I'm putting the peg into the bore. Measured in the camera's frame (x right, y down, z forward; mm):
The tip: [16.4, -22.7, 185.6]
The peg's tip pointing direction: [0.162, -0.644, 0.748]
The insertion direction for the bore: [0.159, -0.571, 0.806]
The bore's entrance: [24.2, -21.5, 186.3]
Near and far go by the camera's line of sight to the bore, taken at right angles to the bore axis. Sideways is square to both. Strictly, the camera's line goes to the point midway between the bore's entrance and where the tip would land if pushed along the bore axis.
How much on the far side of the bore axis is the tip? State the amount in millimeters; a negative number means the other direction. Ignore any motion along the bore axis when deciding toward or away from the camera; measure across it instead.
-0.8
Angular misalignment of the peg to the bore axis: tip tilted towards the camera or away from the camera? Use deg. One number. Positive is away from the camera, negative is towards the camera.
-5
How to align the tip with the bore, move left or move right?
Right
